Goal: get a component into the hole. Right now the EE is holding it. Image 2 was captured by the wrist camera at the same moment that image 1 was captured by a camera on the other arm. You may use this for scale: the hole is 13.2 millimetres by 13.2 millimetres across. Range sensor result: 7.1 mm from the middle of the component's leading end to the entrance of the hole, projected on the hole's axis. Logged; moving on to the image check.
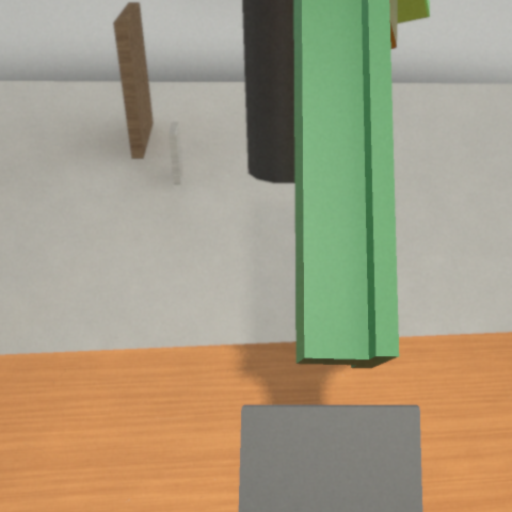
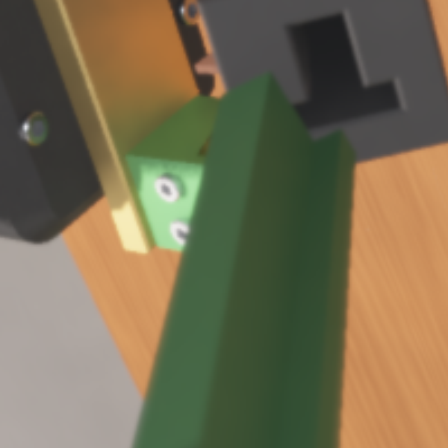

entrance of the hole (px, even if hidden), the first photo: (330, 416)
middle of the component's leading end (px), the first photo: (342, 362)
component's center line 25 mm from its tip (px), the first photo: (340, 200)
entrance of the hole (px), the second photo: (331, 72)
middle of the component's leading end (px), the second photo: (275, 129)
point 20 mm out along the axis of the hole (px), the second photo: (336, 158)
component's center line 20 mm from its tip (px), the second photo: (259, 227)
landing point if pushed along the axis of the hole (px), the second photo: (276, 100)
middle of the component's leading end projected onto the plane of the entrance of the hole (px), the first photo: (343, 409)

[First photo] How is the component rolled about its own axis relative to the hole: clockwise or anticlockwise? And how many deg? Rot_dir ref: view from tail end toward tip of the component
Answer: 14.2° anticlockwise

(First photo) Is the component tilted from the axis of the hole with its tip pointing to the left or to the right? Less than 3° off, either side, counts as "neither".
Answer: neither

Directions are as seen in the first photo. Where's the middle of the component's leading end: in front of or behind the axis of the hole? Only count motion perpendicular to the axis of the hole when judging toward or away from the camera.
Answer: in front

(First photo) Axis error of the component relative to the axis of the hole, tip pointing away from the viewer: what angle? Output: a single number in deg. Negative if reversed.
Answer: +4.1

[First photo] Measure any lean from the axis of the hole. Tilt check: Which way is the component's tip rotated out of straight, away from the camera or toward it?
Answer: The tip is rotated 4.1° away from the camera.

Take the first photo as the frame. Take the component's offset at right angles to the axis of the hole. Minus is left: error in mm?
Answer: 1.9 mm

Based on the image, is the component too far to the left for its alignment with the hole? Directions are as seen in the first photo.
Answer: No

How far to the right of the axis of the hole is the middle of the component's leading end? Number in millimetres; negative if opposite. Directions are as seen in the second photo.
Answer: -6.3
